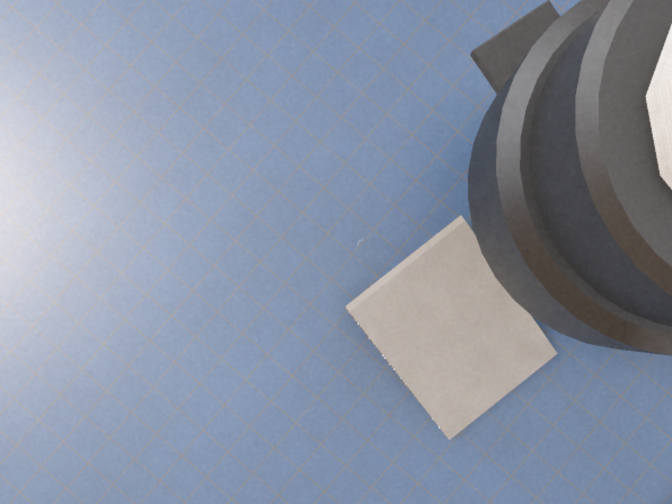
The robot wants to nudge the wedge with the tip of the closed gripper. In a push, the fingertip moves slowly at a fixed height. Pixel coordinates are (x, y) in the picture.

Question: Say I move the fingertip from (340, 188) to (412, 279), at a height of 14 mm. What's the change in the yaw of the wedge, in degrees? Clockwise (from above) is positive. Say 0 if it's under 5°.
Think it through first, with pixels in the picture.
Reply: In the picture, it goes mostly down.
The center of mass is at (438, 312).
The push's line passes through the center of mass.
Pushing down, through the center of mass, slides it with almost no turn.
Answer: 0
